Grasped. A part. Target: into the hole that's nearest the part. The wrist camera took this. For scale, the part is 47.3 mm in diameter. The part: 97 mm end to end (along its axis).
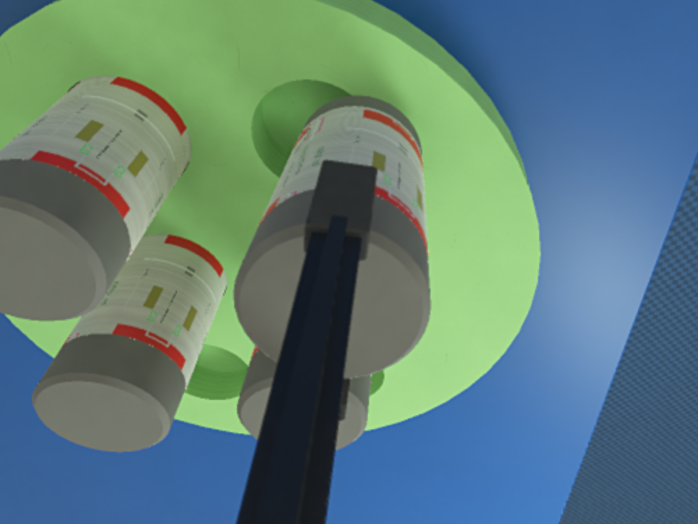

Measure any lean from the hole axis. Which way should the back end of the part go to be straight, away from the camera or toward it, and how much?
Away from the camera, 8 degrees.
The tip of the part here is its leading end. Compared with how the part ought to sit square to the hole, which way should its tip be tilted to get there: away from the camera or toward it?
Toward it
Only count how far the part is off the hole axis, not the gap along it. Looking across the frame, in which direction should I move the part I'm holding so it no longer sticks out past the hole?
To the left.
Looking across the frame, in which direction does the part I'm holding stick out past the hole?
To the right.
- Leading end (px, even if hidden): (360, 154)
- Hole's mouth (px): (314, 139)
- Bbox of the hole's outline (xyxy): [251, 80, 376, 190]
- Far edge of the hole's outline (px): (303, 188)
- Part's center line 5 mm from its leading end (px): (359, 159)
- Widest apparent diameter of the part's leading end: 113 px
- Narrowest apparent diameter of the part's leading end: 104 px
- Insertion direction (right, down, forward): [0.00, -0.62, 0.78]
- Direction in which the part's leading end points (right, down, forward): [-0.02, -0.52, 0.86]
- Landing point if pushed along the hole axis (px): (362, 147)
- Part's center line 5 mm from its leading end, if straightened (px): (359, 161)
